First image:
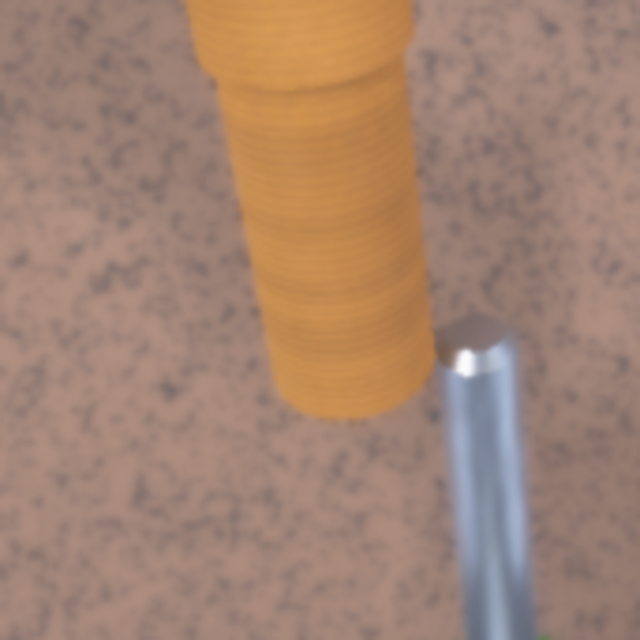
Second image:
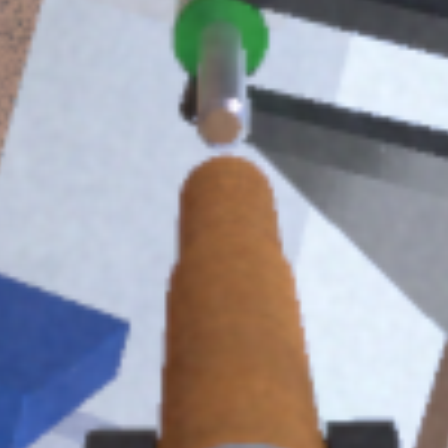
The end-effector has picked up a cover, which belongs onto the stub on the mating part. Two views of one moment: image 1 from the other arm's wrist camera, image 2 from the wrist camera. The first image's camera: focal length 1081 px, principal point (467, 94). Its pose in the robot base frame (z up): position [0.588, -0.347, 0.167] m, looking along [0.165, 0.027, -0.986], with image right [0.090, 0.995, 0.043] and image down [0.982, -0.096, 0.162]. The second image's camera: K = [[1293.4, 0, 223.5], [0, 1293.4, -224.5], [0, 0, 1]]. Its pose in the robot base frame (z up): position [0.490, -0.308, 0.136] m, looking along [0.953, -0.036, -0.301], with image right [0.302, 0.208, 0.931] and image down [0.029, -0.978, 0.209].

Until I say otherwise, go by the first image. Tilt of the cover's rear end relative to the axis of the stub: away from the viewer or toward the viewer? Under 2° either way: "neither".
neither

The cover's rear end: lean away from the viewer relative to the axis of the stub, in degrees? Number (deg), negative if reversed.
0

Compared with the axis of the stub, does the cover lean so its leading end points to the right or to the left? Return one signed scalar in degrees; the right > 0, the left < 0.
0

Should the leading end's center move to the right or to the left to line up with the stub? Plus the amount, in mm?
7 mm right

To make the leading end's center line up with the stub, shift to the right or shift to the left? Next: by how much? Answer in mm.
7 mm right

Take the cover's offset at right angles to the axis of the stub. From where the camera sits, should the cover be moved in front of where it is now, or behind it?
behind

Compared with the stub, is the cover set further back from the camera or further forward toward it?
Further forward
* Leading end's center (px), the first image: (355, 363)
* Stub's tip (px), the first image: (475, 332)
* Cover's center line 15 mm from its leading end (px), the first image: (322, 143)
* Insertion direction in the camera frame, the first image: [0.07, 0.88, 0.47]
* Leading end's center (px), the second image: (226, 201)
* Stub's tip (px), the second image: (222, 126)
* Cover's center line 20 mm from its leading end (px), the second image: (231, 288)
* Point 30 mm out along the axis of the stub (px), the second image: (225, 249)
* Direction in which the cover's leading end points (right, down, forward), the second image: [-0.02, -0.03, 1.00]
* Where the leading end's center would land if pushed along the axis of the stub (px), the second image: (226, 200)
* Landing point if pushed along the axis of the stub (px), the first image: (355, 366)

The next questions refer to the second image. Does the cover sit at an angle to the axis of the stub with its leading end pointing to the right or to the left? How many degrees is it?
1° left
